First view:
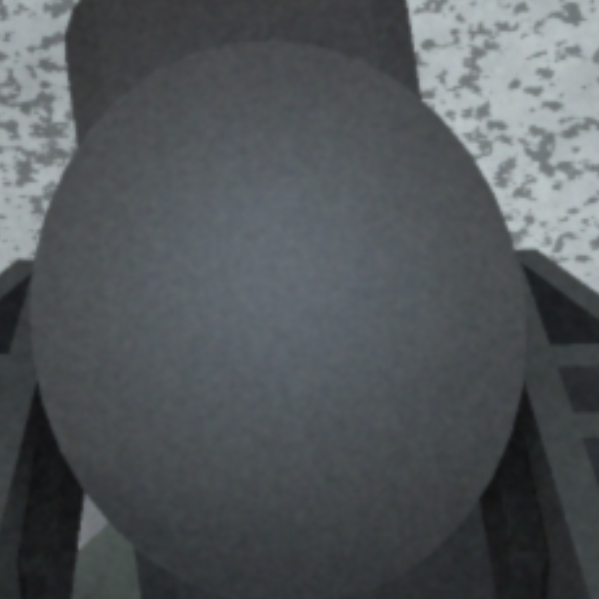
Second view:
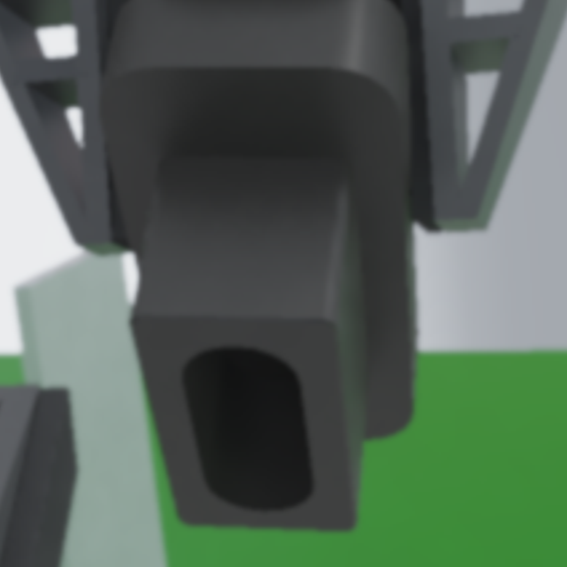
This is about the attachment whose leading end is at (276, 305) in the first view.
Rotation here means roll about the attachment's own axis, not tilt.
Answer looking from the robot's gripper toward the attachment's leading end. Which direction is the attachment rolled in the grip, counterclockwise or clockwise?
counterclockwise
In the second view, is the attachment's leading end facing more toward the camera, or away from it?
toward
